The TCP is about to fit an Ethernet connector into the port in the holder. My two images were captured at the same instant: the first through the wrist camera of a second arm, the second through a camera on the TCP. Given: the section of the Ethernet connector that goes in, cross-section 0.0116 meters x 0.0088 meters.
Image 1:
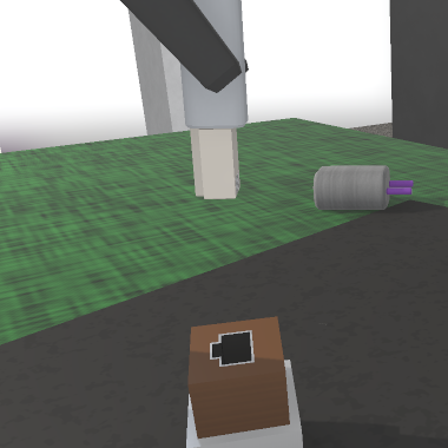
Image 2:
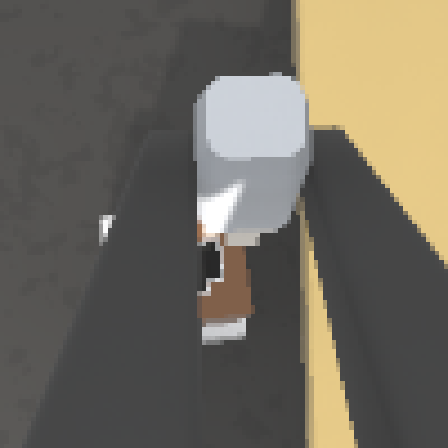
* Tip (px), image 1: [222, 193]
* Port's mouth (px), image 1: [236, 347]
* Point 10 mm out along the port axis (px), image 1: [231, 315]
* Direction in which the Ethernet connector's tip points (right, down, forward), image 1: [0.00, 0.95, 0.30]
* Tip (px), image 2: [239, 213]
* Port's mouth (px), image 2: [189, 262]
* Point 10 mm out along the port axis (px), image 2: [199, 254]
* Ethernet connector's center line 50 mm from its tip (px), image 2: [254, 121]
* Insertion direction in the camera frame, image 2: [-0.21, 0.27, 0.94]
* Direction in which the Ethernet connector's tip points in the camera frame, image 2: [-0.02, 0.29, 0.96]
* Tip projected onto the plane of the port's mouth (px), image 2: [191, 255]
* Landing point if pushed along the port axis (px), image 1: [241, 348]
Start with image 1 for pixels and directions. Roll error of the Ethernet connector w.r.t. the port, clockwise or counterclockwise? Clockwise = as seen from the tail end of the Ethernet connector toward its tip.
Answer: Clockwise
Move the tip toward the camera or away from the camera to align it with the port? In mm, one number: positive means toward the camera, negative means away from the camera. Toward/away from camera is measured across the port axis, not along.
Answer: -0.5
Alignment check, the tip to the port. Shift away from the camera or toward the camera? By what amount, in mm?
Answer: Away, 0.5 mm
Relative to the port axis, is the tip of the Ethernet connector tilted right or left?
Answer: Left
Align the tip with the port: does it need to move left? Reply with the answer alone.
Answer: Yes
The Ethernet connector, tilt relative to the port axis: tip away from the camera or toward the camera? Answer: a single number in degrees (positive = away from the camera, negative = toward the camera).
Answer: -11
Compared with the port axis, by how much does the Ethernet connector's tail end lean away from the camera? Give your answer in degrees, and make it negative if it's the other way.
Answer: +11
